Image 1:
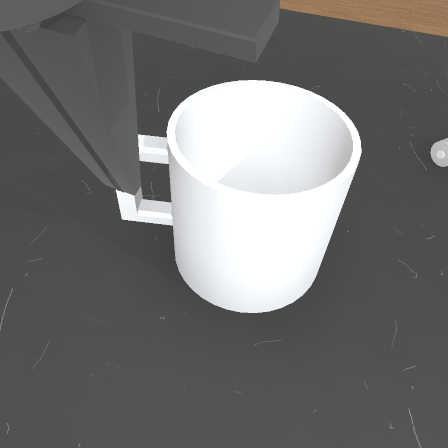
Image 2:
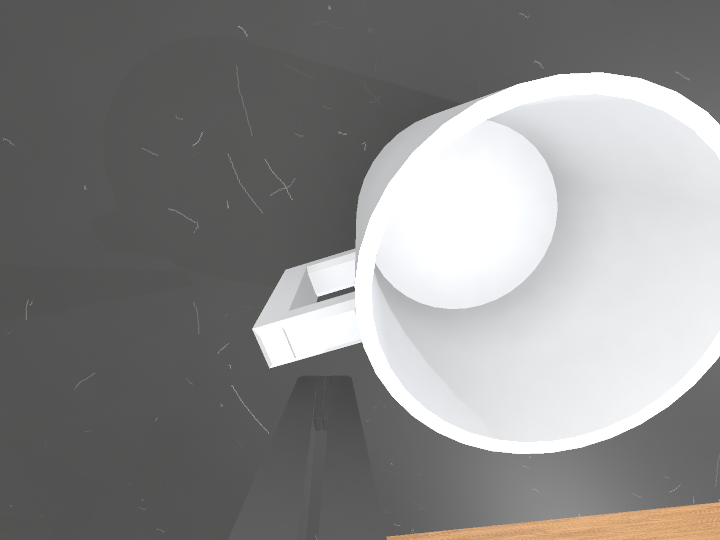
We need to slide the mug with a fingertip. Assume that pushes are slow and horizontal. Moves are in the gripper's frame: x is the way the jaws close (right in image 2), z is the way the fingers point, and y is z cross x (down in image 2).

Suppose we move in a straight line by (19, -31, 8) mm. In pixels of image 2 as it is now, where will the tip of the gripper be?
(391, 275)

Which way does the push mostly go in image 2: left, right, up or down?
up

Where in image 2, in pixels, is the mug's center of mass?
(466, 244)

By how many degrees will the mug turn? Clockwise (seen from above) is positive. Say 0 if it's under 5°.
12
